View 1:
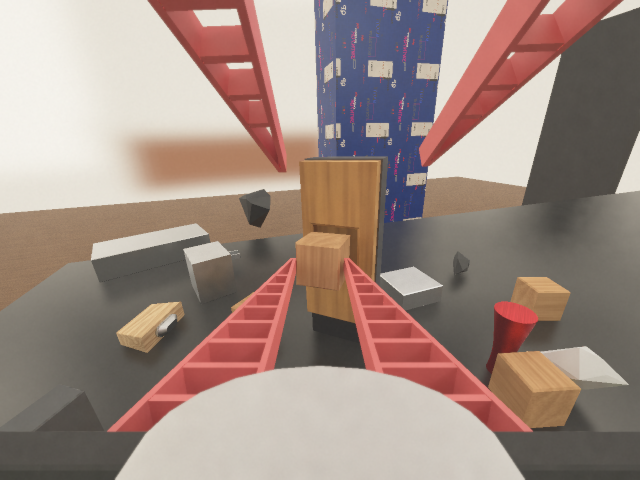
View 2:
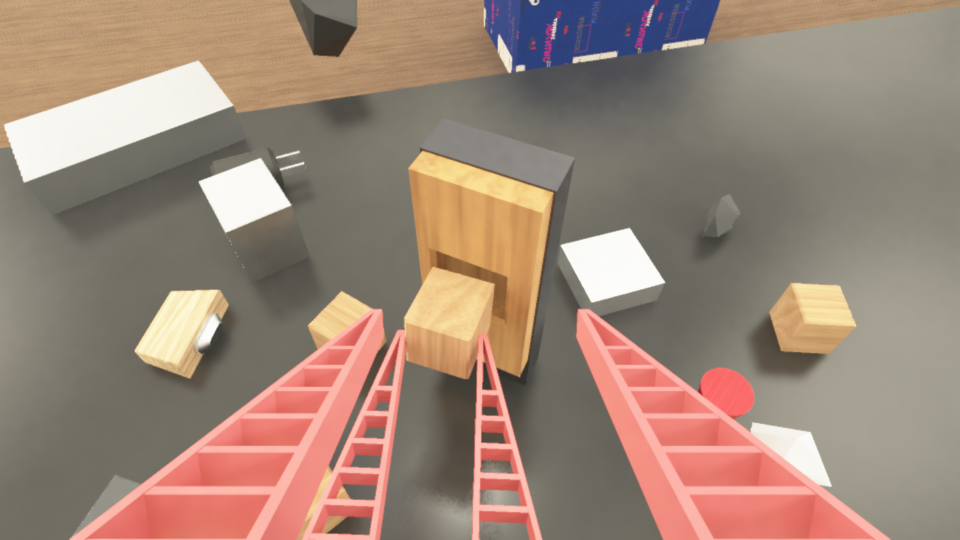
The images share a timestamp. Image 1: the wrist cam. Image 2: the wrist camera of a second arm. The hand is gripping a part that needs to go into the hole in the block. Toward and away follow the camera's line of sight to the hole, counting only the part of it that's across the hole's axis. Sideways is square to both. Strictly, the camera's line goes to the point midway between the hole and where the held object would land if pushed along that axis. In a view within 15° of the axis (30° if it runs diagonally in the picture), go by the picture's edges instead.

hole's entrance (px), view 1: [333, 249]
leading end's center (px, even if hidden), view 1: [330, 252]
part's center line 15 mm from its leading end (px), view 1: [324, 258]
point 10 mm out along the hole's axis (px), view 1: [328, 255]
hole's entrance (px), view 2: [469, 289]
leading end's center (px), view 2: [462, 295]
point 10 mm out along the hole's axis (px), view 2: [458, 307]
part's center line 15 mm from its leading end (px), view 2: [450, 322]
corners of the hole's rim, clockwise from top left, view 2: [433, 252], [505, 279], [502, 323], [437, 297]
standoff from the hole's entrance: 4 mm
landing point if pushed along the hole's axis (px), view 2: [467, 288]
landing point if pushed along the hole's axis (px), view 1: [332, 249]

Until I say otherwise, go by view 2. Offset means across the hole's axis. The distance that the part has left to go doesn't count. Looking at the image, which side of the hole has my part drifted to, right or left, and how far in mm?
Left, 1 mm

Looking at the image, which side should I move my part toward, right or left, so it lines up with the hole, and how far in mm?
Right, 1 mm

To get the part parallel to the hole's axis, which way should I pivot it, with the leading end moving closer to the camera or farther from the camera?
closer

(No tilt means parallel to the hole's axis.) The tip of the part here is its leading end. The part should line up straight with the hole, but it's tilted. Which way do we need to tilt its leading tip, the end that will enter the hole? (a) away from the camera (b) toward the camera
b

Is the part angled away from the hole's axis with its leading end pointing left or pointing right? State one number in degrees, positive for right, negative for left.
-4

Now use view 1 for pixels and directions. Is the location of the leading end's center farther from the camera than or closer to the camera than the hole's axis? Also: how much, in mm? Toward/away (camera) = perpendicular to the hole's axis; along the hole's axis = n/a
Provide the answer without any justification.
1 mm farther
